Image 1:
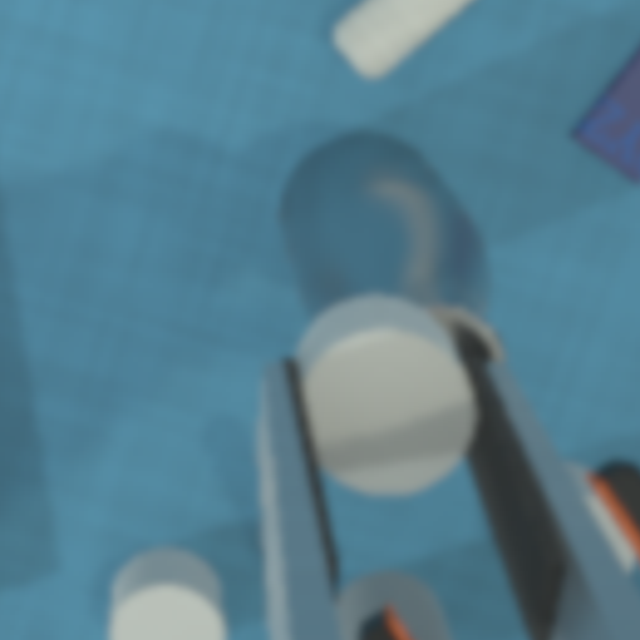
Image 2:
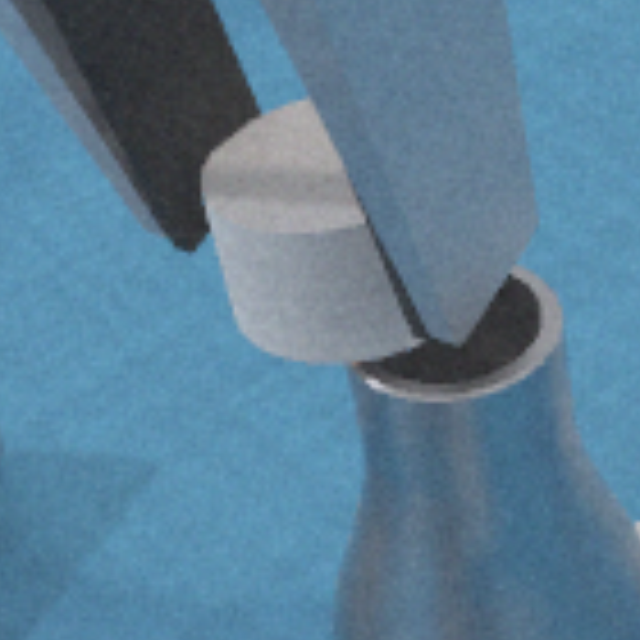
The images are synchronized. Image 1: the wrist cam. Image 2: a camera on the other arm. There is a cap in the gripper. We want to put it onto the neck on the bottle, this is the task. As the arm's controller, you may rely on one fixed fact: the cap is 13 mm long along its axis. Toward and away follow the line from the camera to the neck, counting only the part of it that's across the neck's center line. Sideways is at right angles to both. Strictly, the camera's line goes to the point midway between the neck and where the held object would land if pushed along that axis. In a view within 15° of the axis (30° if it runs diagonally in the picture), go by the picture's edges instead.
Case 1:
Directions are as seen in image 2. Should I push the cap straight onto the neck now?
Not yet. Tilt the cap's rear end 4° towards the camera, pivoting on its leading end. Move the cap 7 mm right and 6 mm towards the camera. Then slide it straight on.
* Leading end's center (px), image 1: (376, 372)
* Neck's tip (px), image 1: (440, 371)
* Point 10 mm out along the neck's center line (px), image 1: (456, 402)
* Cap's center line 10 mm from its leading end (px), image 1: (383, 402)
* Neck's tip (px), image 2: (451, 322)
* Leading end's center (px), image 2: (362, 285)
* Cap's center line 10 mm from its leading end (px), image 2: (341, 190)
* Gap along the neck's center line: 1 mm
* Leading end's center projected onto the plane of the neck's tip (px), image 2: (363, 293)
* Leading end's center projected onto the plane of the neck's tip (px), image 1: (375, 370)
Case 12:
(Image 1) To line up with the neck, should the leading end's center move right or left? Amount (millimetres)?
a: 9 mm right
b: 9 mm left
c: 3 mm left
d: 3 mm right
a
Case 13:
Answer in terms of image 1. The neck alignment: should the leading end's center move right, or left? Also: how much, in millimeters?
Right, 9 mm
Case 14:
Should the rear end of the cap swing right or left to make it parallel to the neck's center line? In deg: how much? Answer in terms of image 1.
Right, 3°
